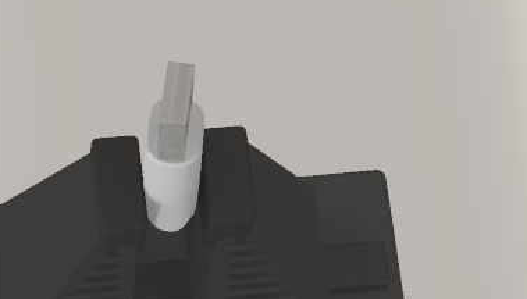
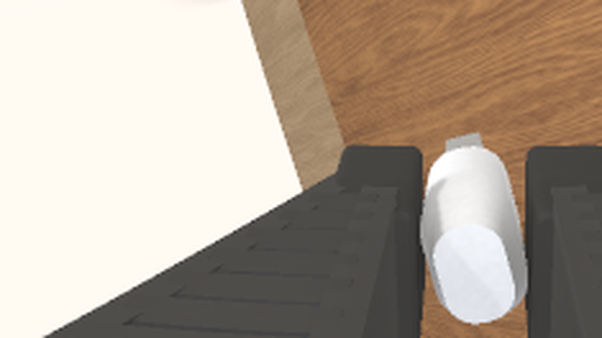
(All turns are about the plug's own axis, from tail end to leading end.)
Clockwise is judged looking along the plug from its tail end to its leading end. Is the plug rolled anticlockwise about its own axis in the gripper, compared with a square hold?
Yes

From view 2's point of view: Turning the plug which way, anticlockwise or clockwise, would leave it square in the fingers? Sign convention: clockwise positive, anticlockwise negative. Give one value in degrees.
14

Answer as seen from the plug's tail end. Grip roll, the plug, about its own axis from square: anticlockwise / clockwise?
Anticlockwise

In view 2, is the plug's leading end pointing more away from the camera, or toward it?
Away

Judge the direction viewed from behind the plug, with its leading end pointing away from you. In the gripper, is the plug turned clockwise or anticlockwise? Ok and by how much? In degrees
Anticlockwise, 14°
